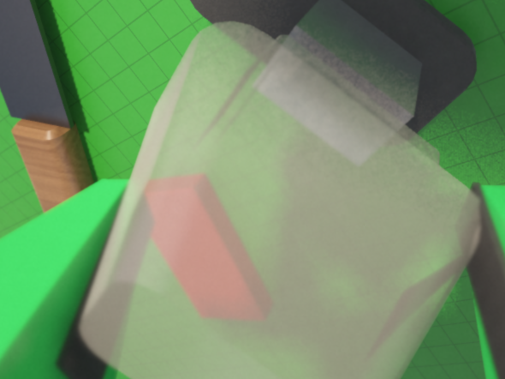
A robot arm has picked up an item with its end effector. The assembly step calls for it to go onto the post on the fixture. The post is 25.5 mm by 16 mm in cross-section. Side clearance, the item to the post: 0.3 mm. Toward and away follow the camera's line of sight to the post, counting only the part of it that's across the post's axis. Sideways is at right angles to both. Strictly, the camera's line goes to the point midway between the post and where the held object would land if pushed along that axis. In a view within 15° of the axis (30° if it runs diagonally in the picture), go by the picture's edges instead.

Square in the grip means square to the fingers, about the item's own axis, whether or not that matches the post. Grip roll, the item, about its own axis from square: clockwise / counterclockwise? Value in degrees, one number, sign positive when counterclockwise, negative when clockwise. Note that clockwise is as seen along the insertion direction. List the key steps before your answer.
Across its leading end, its midline runs from (250, 76) to (399, 189)
Square in the fingers, that would run from (239, 117) to (421, 152)
So it's rolled about 33° clockwise
=> -33

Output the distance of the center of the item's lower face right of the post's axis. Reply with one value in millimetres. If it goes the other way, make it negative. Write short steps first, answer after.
Leading end at (325, 133), post at (329, 100)
Gap along the axis ≈ 10.0 mm
Pushed straight on, it lands at (340, 102)
Its miss has a component of 10.7 px right
Scale that way ≈ 5.56 px/mm
Offset = 10.7 / 5.56 = 1.9 mm
=> 1.9

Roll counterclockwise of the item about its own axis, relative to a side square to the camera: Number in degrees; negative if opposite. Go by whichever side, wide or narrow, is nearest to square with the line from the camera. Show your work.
Across its leading end, its midline runs from (250, 76) to (399, 189)
Square to the camera, that would run from (241, 94) to (413, 174)
So it's rolled about 15° clockwise
=> -15

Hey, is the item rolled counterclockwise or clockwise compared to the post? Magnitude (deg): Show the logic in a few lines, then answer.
Across its leading end, its midline runs from (250, 76) to (399, 189)
Matched to the post, that would run from (250, 76) to (399, 189)
So it's rolled about 0°
=> 0°
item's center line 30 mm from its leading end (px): (249, 301)
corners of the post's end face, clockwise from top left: (296, 25), (413, 116), (358, 166), (252, 86)
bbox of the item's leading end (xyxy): [222, 29, 444, 220]
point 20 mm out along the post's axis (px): (293, 170)
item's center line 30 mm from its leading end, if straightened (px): (248, 301)
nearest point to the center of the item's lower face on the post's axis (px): (313, 131)
